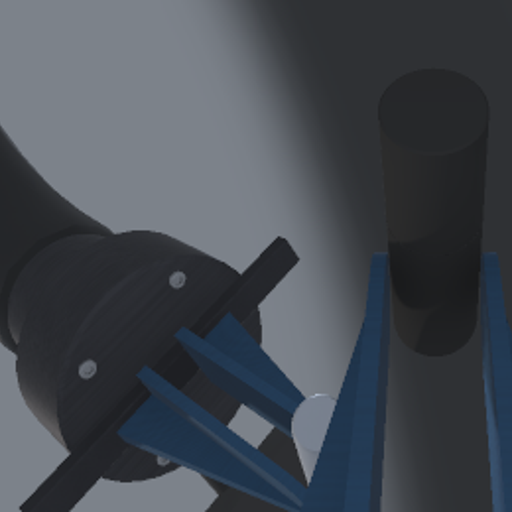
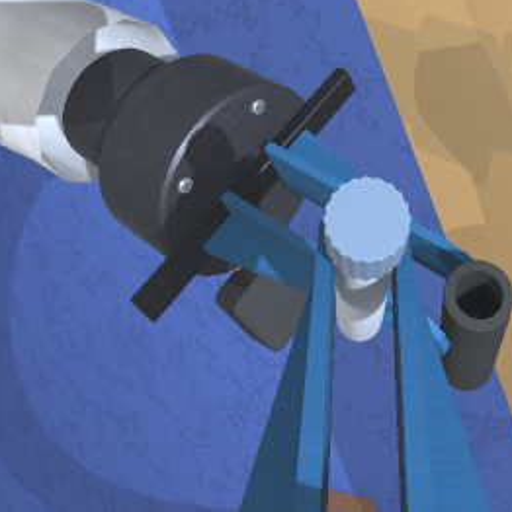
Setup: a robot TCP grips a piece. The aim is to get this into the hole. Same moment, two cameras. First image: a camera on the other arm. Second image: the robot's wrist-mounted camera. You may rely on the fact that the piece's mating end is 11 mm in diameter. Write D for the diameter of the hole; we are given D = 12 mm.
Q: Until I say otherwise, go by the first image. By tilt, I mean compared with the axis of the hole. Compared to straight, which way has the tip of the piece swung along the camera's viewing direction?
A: Toward the camera
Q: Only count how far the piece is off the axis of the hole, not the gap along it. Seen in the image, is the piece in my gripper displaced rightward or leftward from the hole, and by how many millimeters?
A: Leftward, 25.5 mm
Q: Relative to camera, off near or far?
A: Near
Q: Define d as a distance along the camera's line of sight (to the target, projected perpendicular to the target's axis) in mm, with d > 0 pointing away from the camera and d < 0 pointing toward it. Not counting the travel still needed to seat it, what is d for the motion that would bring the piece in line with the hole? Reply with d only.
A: 16.2
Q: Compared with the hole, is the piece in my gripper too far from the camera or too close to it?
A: It's too close to the camera.
